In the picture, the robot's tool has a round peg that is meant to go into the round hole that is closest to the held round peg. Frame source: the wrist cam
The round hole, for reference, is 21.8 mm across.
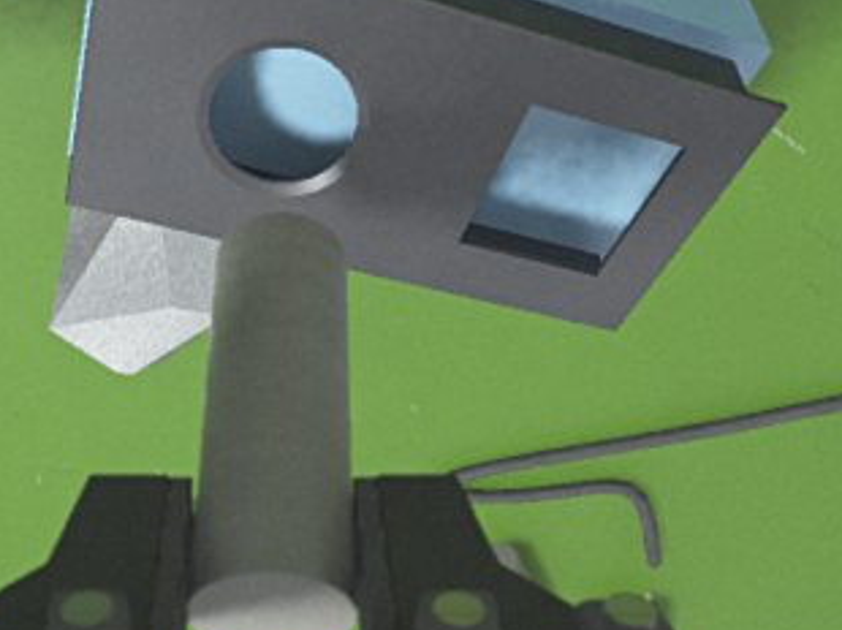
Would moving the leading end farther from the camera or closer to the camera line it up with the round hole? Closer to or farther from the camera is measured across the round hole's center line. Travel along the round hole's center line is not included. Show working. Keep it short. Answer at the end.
Leading end at (281, 266), round hole at (282, 123)
Gap along the axis ≈ 26.4 mm
Pushed straight in, it lands at (282, 146)
Its miss has a component of 23.3 px farther from the camera
Scale that way ≈ 6.1 px/mm
Offset = 23.3 / 6.1 = 3.8 mm
=> Closer
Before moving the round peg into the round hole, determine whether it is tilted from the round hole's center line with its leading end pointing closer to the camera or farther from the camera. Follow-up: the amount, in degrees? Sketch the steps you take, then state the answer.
Leading end at (281, 266)
50 mm back along its center line: (271, 589)
If it were straight, that would be at (277, 584)
The difference has a component of 5.5 px farther from the camera
At about 4.95 px/mm, that's 5.5 / 4.95 = 1.1 mm
Its tail end leans asin(1.1 / 50) = 1° that way, so its leading end points closer to the camera
=> Closer, 1°
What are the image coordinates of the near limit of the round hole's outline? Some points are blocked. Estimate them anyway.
(283, 51)
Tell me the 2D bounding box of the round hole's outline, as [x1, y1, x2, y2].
[208, 51, 357, 186]
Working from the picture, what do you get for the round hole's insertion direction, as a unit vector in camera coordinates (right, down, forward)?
[0.01, -0.83, 0.56]
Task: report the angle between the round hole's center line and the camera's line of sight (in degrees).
33°
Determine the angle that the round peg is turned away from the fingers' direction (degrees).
19°
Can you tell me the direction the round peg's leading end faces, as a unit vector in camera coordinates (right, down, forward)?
[0.02, -0.84, 0.55]
